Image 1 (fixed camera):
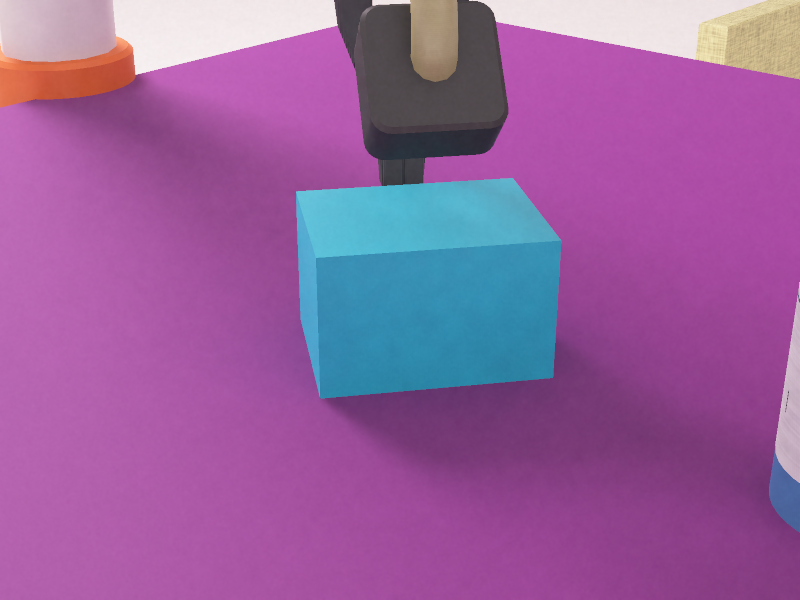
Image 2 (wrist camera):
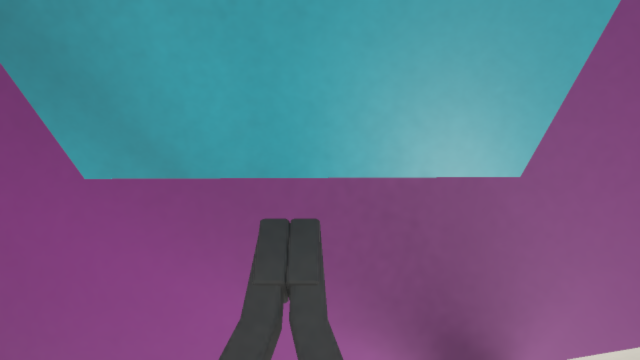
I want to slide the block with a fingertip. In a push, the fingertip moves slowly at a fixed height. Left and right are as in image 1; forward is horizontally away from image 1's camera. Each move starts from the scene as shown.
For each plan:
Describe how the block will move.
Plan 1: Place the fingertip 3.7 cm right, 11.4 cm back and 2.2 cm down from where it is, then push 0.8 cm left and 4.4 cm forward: It slides, and turns counterclockwise by about 20° (seen from above).
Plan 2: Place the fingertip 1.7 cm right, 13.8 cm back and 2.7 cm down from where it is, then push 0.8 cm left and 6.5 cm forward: It slides along with almost no turn.
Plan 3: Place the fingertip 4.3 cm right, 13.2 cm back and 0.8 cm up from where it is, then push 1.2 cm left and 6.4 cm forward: It slides, and turns counterclockwise by about 25° (seen from above).
